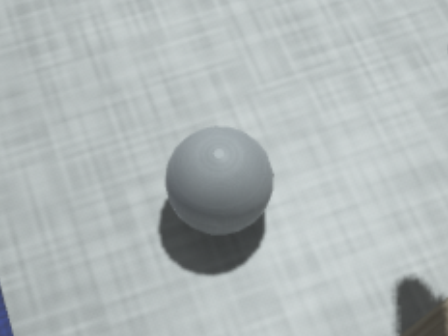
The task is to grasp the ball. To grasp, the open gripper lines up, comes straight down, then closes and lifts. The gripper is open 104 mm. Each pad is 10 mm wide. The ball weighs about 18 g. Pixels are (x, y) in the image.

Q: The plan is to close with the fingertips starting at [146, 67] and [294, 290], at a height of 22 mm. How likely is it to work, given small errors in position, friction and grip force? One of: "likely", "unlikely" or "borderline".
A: likely
